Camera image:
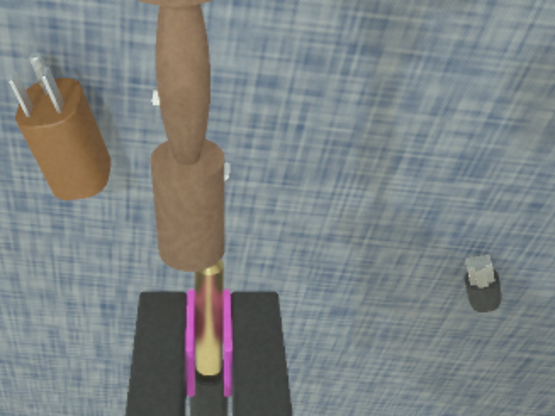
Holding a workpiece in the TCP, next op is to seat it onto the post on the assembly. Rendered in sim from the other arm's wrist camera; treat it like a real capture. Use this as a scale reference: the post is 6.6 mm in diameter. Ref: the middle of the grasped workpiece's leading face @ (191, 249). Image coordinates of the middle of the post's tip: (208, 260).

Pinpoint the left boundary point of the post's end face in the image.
(199, 260)
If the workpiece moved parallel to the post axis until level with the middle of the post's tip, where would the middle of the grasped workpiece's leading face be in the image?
(191, 259)
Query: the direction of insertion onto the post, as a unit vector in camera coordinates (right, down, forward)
[0.00, 0.75, 0.66]
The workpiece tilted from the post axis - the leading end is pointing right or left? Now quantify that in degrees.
1.2° right
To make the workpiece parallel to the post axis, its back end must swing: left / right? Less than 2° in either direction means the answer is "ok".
ok
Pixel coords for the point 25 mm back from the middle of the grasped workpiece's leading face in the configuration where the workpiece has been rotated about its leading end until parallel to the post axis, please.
(189, 149)
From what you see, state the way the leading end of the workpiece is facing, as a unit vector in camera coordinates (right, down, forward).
[0.02, 0.72, 0.69]
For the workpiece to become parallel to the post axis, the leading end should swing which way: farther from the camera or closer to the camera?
Closer
